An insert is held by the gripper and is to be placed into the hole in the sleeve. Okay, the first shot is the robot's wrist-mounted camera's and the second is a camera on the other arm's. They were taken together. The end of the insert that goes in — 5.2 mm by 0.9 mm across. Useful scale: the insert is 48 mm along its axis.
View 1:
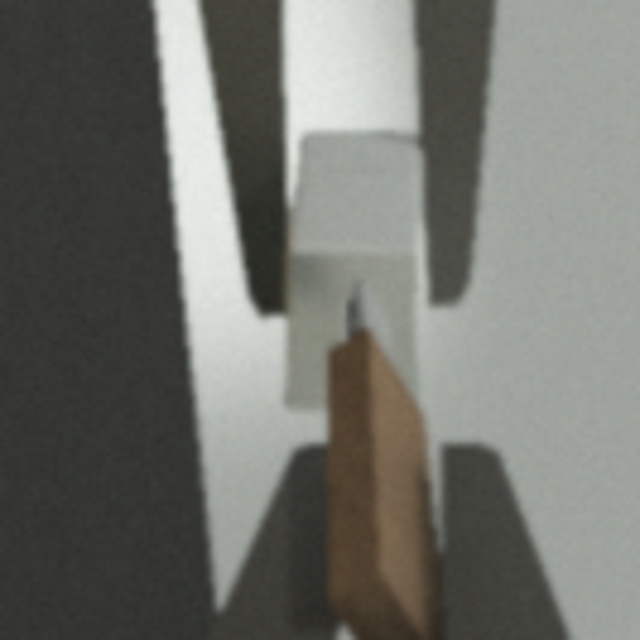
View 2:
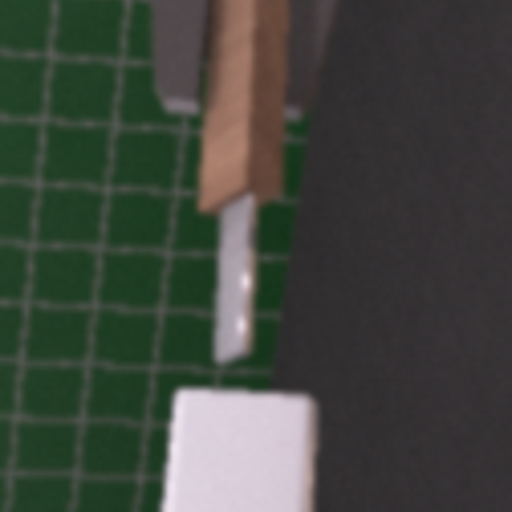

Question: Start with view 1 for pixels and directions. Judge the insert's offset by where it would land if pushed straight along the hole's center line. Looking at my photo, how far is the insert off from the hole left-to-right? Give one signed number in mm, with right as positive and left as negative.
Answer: +2 mm
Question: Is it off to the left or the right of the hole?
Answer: right
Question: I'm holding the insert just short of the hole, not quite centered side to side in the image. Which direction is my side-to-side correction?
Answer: Leftward.
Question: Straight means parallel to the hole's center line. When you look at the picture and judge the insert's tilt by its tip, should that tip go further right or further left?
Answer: The tip should go further right.
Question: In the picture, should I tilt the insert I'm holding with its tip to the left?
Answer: No
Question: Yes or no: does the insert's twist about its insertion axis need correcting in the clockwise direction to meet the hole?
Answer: Yes
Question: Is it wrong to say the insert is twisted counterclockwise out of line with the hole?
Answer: No
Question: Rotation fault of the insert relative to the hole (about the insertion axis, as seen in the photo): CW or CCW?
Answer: CCW
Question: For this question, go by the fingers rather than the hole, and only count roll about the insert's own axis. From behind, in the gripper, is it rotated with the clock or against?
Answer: against
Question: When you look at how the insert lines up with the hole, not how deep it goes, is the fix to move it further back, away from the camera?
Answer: Yes
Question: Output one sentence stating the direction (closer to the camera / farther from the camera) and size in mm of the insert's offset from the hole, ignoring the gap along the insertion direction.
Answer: The insert is 5 mm closer to the camera.
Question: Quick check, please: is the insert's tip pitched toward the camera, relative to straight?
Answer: No
